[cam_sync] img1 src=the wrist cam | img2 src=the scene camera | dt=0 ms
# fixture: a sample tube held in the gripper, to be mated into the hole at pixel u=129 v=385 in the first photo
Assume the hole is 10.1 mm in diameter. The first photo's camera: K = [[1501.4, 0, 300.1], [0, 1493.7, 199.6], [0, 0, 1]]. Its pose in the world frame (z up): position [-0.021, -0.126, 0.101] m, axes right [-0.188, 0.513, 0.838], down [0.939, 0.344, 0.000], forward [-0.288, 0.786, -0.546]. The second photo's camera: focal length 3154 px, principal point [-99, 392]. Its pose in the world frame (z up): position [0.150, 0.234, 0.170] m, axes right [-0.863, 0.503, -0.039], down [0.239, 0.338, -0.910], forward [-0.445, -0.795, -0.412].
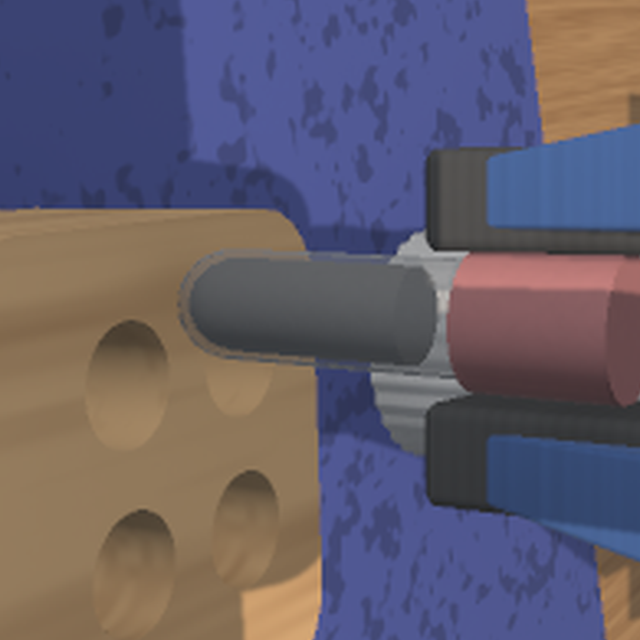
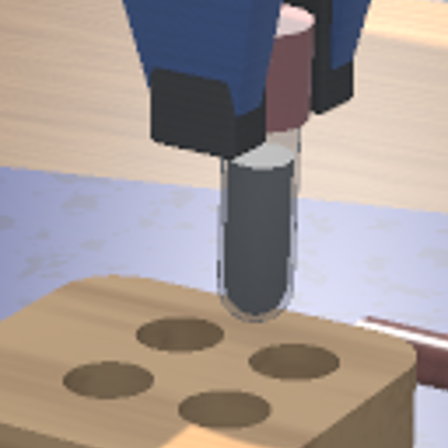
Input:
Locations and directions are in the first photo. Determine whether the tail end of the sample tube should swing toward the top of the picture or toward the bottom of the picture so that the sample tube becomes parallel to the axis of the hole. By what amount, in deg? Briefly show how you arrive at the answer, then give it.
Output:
Tip at [188, 300]
30 mm back along its center line: [543, 324]
If it were straight, that would be at [536, 316]
The difference has a component of 6.7 px toward the bottom of the picture
At about 14.42 px/mm, that's 6.7 / 14.42 = 0.5 mm
Its tail end leans asin(0.5 / 30) = 1° that way, so its tip points toward the top of the picture
Answer: up, 1 degree

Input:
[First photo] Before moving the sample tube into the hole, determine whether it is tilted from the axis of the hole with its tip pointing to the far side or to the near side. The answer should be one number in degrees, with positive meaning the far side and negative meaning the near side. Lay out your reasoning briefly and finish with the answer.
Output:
Tip at [188, 300]
30 mm back along its center line: [543, 324]
If it were straight, that would be at [536, 316]
The difference has a component of 8.8 px to the far side
At about 5.97 px/mm, that's 8.8 / 5.97 = 1.5 mm
Its tail end leans asin(1.5 / 30) = 3° that way, so its tip points to the near side
Answer: -3

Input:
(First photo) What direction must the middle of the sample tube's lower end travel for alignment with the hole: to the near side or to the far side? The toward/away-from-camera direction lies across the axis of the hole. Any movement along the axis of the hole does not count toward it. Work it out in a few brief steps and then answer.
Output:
The first photo: tip at [188, 300], hole at [129, 385]
The second photo: tip at [254, 318], hole at [180, 334]
Let g be the gap along the axis, d the offset away from the first photo's camera, and s the offset downward in the first photo
s ≈ -6.9 mm
In the first photo it looks 4.0 mm out along the axis: 0.77 g + 0.63 d + 0.02 s = 4.0
In the second photo it looks 1.8 mm out along the axis: 0.92 g - 0.27 d - 0.3 s = 1.8
Solving: g = 1.2 mm, d = 5.1 mm
Answer: near side
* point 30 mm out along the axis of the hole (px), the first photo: [481, 416]
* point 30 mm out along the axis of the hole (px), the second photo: [179, 85]
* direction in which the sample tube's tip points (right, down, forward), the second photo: [0.02, 0.89, 0.45]
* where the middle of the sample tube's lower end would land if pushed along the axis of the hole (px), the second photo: [254, 328]
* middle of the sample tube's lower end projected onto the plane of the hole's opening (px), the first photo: [176, 300]
